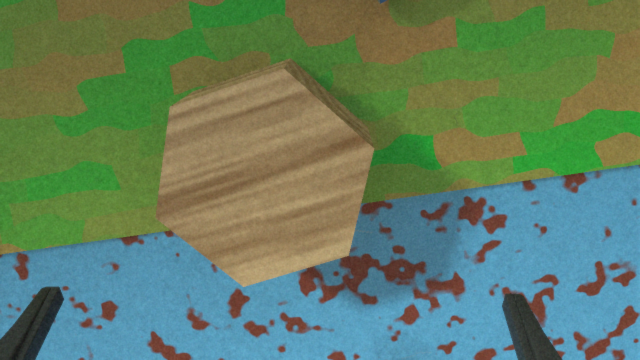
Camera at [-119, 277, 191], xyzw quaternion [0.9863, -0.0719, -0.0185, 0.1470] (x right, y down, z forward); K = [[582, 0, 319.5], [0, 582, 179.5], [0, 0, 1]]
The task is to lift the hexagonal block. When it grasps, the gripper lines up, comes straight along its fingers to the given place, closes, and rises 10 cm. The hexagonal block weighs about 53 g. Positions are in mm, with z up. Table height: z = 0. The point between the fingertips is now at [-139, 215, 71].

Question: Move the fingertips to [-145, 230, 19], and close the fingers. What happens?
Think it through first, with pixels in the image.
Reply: Open fingertips: [105, 172] and [434, 176]
Their height above the table: 19 mm
Way in: clear.
The fingers overlap it by 12 mm from their tips.
Width at the pads: 60 mm
Once gripped, the pads press on it about 10° from head-on.
Weight: about 53 g
Center of mass: [267, 169]
The pads can hold that.
Answer: It's held firmly, and lifts cleanly.

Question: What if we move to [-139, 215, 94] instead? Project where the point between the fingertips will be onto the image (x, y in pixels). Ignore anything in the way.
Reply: [272, 354]

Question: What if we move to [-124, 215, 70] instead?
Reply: [350, 284]
